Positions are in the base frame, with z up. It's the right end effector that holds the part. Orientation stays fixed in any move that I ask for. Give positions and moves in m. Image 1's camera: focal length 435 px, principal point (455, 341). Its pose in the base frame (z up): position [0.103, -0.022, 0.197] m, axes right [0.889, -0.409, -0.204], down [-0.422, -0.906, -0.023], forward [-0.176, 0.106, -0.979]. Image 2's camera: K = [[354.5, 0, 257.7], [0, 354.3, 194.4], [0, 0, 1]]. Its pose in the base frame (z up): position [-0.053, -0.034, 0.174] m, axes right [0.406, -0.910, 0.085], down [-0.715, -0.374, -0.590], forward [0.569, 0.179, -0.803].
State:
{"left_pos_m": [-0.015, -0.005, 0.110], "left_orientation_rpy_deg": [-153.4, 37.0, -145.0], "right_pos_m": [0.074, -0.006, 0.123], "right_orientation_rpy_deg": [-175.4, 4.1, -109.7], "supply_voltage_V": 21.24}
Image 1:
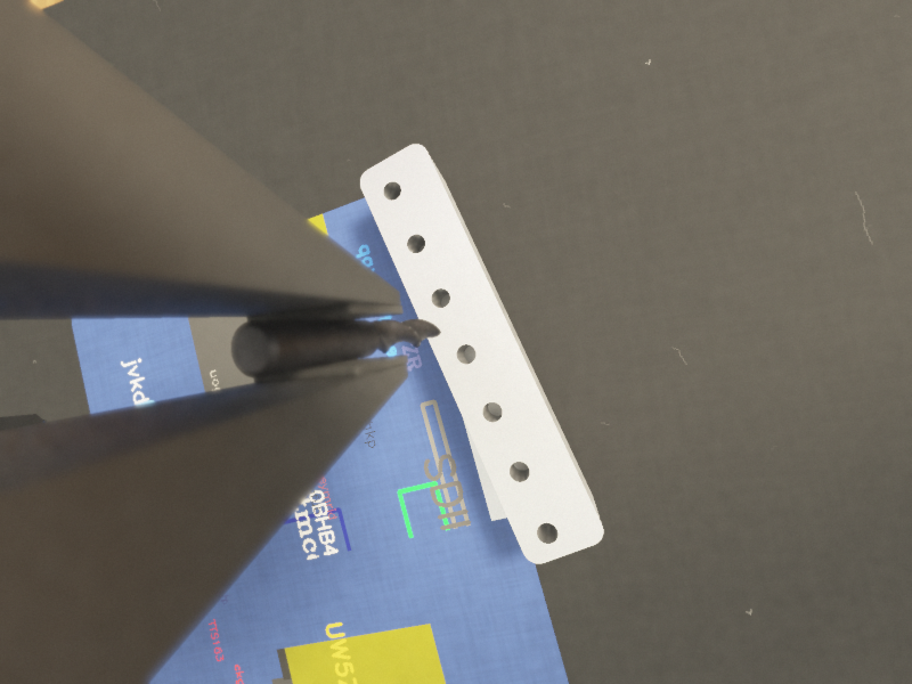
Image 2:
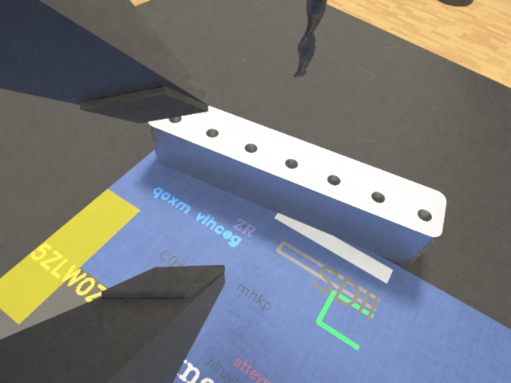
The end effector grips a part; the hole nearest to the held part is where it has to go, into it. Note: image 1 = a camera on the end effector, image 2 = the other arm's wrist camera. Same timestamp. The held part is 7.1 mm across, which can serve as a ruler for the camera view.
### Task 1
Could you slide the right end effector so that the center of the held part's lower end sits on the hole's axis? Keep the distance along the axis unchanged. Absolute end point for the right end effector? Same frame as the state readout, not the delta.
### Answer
[0.072, -0.012, 0.123]
